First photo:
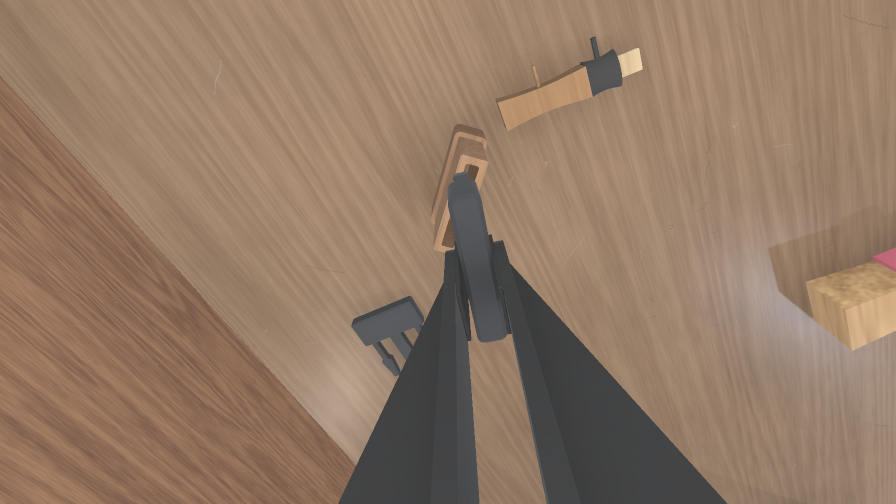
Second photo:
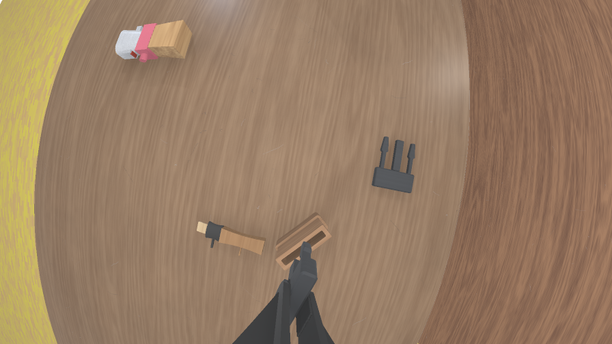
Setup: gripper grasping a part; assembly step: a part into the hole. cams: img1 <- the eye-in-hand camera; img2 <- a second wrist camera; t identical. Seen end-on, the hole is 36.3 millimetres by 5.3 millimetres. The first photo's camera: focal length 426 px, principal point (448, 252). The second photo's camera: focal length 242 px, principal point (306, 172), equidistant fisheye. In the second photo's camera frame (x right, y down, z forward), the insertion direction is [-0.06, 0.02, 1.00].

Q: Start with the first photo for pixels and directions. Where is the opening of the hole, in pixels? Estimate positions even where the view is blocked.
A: (459, 207)
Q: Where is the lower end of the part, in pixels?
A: (469, 218)
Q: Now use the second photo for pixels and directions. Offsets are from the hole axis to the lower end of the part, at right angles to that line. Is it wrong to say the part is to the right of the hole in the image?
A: Yes
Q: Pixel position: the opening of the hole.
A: (303, 248)
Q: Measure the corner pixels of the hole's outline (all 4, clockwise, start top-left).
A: (280, 260), (321, 230), (326, 235), (285, 265)
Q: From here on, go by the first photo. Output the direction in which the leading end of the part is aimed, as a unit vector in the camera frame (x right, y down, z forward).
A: [-0.01, -0.36, 0.93]
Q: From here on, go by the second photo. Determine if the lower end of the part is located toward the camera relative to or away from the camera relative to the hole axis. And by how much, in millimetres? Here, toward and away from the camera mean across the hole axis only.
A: Away, 2.3 mm
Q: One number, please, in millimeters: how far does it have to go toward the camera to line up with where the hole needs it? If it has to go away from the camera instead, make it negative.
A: +2.3 mm
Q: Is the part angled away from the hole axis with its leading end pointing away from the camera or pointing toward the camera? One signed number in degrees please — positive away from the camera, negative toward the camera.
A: -5
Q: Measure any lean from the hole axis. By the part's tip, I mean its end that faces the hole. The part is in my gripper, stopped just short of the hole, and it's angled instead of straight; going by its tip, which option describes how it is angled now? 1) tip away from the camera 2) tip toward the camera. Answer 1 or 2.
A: 2
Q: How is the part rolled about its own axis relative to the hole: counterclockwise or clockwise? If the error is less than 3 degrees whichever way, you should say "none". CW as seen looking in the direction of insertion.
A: Counterclockwise
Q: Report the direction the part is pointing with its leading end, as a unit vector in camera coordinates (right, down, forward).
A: [0.01, -0.07, 1.00]
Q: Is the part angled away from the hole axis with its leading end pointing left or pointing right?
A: Right
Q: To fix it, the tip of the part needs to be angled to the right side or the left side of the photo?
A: It needs to be angled to the left side.
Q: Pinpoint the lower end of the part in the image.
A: (296, 264)
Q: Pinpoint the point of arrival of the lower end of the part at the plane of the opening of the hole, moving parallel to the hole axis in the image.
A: (295, 252)
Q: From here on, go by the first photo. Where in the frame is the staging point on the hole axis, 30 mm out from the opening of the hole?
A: (461, 241)
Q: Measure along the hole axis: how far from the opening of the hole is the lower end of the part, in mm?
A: 24.0 mm
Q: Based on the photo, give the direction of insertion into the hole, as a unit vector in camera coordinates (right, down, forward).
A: [0.00, -0.47, 0.88]
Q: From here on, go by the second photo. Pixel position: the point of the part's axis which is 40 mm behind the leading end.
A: (291, 301)
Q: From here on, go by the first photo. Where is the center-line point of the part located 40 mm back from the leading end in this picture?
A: (477, 263)
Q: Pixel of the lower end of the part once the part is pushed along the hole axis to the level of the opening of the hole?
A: (466, 194)
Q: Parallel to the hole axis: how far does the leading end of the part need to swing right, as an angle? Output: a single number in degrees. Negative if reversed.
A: 1
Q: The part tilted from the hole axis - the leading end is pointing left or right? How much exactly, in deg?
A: Left, 1 degree
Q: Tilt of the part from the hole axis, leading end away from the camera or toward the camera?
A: Away
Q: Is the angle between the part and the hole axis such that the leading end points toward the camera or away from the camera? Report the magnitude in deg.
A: Away, 6 degrees
